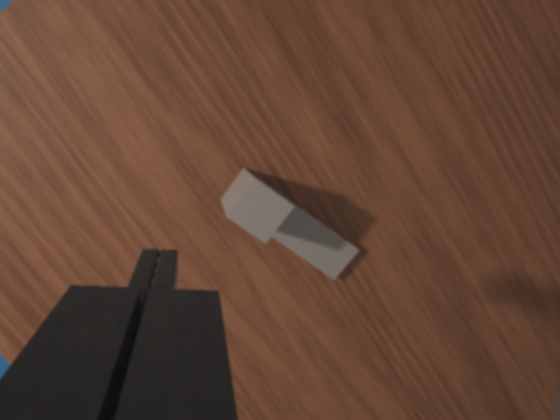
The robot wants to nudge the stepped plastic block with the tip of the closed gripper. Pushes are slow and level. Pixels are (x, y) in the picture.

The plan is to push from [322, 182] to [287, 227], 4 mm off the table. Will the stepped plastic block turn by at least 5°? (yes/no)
yes
